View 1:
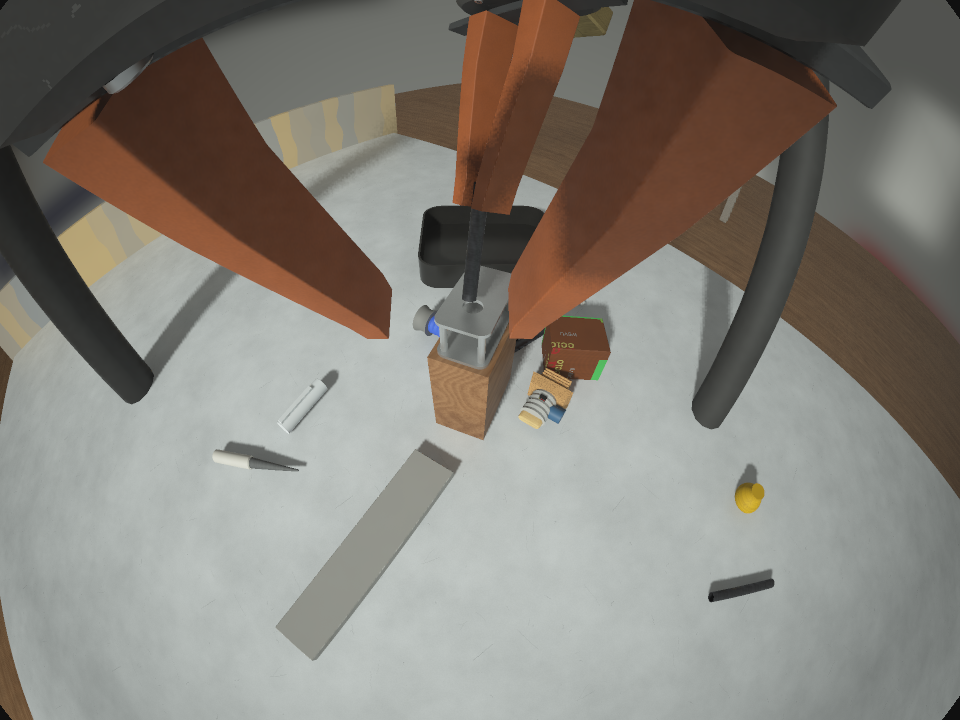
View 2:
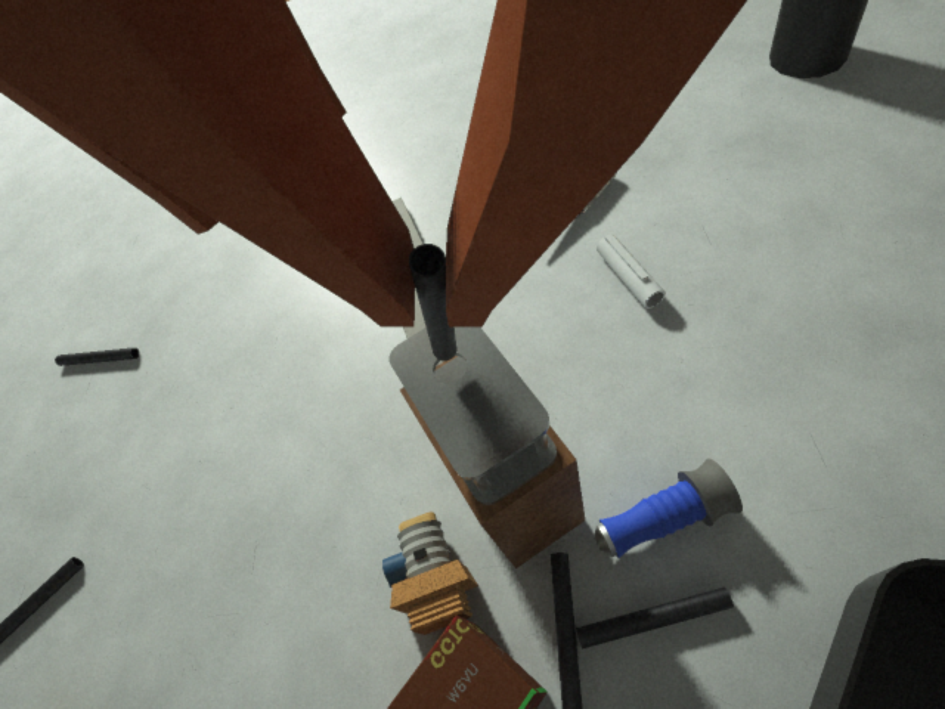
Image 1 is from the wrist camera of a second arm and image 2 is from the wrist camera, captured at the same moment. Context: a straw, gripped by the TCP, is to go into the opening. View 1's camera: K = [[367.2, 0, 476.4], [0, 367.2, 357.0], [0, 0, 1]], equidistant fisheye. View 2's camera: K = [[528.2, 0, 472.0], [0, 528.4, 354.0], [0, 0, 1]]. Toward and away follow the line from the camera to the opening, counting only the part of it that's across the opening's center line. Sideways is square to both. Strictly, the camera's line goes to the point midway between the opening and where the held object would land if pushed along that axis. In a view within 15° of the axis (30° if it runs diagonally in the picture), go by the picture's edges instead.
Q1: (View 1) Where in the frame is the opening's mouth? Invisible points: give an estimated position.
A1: (473, 306)
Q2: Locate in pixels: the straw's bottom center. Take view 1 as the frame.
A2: (469, 299)
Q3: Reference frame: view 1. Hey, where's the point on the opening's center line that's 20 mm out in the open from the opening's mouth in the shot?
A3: (473, 282)
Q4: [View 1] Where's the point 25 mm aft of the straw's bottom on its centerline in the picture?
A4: (473, 260)
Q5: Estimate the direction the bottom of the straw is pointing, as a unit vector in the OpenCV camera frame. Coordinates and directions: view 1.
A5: [-0.11, 0.84, 0.53]
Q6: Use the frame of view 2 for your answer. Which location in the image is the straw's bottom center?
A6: (444, 349)
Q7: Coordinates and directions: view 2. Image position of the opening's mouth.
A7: (449, 367)
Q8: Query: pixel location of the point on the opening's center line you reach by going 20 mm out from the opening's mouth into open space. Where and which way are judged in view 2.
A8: (435, 338)
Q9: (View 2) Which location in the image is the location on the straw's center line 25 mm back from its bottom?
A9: (440, 326)
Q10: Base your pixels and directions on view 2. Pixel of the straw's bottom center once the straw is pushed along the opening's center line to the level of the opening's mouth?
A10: (450, 360)
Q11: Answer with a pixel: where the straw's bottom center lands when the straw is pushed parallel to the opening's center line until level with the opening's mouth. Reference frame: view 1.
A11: (469, 308)
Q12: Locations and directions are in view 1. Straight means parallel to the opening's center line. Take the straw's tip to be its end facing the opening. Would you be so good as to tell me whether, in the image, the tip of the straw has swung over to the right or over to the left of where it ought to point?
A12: It has swung 5° over to the left.
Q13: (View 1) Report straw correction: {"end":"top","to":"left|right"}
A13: {"end":"top","to":"left"}
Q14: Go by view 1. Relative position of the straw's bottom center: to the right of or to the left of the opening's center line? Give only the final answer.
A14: Left
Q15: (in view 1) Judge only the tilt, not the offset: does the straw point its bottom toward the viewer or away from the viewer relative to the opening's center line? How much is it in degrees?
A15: 19° toward
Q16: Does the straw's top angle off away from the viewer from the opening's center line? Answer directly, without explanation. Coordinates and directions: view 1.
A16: Yes
